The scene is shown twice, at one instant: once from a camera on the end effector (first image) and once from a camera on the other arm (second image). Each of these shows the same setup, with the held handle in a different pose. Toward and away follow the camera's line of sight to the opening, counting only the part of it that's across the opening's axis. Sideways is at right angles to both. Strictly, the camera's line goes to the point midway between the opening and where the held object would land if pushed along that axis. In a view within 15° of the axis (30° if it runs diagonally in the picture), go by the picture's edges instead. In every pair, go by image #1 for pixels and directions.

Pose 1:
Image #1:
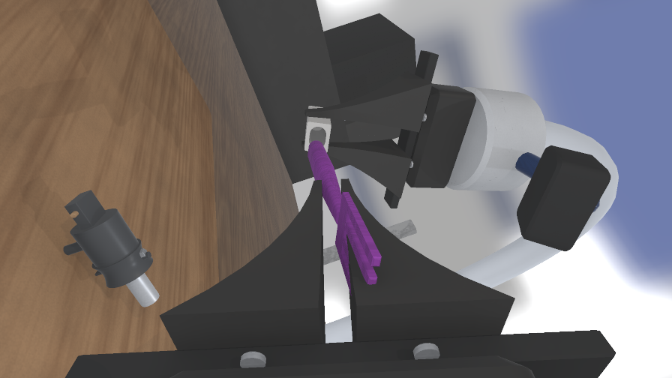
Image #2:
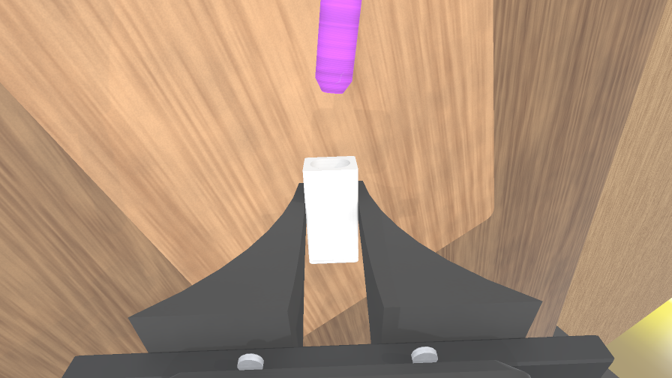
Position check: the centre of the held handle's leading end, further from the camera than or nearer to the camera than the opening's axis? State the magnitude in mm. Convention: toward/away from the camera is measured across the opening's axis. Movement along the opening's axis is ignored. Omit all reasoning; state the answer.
nearer, 2 mm

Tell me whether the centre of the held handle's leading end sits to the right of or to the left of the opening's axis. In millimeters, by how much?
left, 2 mm

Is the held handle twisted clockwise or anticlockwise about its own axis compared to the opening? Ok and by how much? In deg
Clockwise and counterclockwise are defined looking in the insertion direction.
anticlockwise, 1°
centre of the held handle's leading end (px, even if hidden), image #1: (314, 149)
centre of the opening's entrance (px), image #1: (317, 137)
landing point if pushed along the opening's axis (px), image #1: (314, 134)

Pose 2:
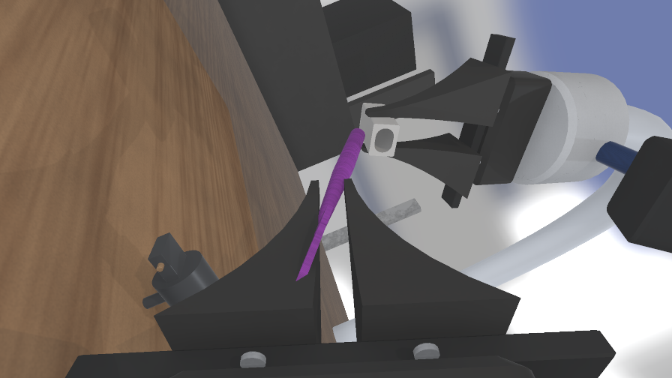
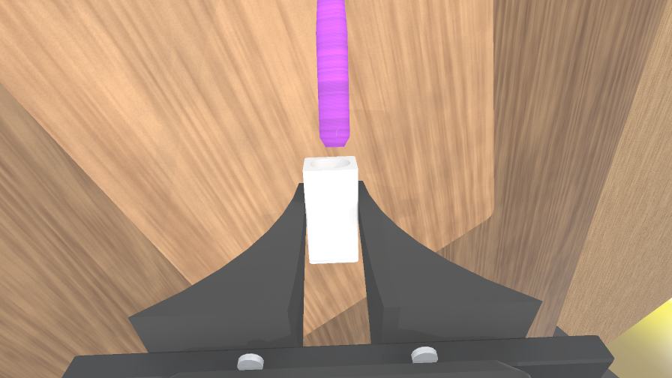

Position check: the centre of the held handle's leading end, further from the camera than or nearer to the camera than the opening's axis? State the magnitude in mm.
nearer, 10 mm

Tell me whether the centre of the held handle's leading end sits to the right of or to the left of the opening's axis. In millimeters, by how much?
left, 12 mm

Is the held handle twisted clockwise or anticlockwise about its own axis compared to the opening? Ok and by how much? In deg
clockwise, 17°
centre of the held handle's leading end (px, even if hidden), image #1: (357, 136)
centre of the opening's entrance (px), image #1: (384, 140)
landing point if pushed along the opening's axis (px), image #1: (356, 135)
